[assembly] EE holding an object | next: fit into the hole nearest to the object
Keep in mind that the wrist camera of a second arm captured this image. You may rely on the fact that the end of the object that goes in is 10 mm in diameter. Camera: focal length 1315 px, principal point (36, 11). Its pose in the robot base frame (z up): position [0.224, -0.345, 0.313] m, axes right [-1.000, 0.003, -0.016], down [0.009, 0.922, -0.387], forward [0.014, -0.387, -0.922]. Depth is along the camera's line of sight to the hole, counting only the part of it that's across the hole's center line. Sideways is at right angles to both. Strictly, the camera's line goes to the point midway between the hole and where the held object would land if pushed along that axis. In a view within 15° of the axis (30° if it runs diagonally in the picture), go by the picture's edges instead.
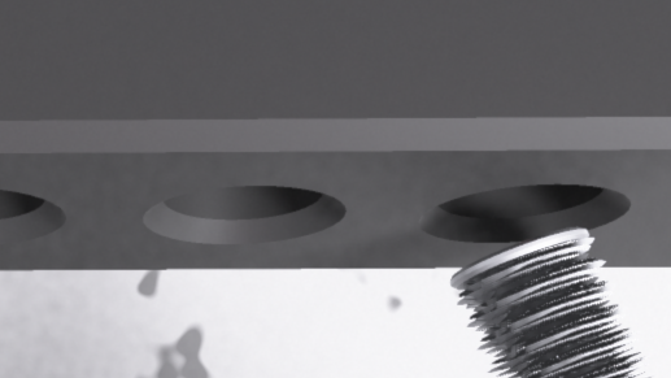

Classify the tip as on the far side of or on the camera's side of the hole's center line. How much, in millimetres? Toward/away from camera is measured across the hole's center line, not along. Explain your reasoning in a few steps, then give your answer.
Tip at (515, 253), hole at (522, 215)
Gap along the axis ≈ 2.0 mm
Pushed straight in, it lands at (511, 224)
Its miss has a component of 7.7 px away from the camera
Scale that way ≈ 4.05 px/mm
Offset = 7.7 / 4.05 = 1.9 mm
=> Far side, 1.9 mm

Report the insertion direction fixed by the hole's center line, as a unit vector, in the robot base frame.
[0.00, -1.00, -0.05]

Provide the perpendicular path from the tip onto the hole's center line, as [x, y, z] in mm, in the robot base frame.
[-0.1, -0.1, 2.1]

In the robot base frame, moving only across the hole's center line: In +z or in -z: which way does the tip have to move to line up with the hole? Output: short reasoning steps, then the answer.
Move right ≈ 0.8 mm, along [-0.94, -0.02, 0.34]
Move away from the camera ≈ -1.9 mm, along [-0.34, 0.05, -0.94]
z: 0.8 × 0.34 + -1.9 × -0.94 = 2.1 mm
=> +z

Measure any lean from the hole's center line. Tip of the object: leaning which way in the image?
Left

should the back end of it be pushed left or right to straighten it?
left

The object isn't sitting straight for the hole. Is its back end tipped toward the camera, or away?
Away

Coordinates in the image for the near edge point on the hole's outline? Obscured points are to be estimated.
(519, 192)

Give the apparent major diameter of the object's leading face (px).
147 px

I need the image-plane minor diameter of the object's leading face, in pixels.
19 px

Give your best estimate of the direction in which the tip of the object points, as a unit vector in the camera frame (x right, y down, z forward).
[-0.30, -0.86, 0.40]

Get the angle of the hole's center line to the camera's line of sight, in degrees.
74 degrees

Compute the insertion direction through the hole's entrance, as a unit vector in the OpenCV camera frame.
[0.00, -0.90, 0.43]

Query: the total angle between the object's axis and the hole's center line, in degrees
17 degrees
